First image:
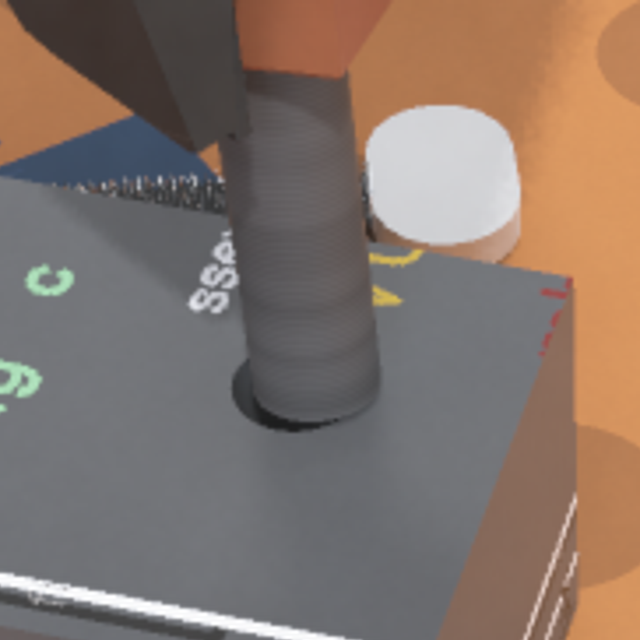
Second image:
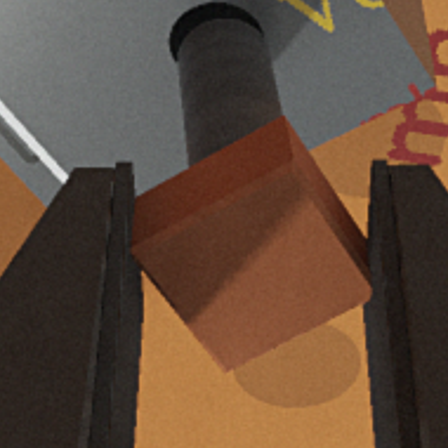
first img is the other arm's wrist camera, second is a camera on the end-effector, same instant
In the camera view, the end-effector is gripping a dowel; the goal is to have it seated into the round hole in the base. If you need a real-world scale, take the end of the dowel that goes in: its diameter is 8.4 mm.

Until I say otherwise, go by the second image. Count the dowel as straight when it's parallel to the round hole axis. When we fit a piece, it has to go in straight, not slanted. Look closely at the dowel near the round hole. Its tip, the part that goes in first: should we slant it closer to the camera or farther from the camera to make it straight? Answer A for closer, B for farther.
A
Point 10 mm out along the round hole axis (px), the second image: (216, 110)
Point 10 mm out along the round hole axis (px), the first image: (283, 267)
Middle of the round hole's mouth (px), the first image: (297, 385)
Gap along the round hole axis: 1 mm
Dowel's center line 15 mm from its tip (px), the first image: (292, 181)
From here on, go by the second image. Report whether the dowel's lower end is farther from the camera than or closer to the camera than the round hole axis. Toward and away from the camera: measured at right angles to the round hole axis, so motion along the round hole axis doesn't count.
Farther
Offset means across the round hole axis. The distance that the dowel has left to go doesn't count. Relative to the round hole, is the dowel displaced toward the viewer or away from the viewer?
Away from the viewer
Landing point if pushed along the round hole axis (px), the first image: (318, 391)
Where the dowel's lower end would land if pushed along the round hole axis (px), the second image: (223, 56)
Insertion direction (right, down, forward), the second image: [-0.02, -0.70, 0.72]
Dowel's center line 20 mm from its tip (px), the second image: (242, 178)
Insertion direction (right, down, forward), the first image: [-0.03, 0.58, 0.81]
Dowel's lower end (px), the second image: (223, 61)
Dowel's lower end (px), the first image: (317, 383)
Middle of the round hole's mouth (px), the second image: (216, 43)
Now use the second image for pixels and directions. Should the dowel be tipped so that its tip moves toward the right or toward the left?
Its tip should move toward the right.
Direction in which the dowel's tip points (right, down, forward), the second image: [-0.09, -0.60, 0.80]
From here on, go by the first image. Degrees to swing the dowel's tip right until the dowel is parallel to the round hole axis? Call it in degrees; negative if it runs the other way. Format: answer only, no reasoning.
-1
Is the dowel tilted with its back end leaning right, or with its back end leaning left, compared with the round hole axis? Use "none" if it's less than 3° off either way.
none
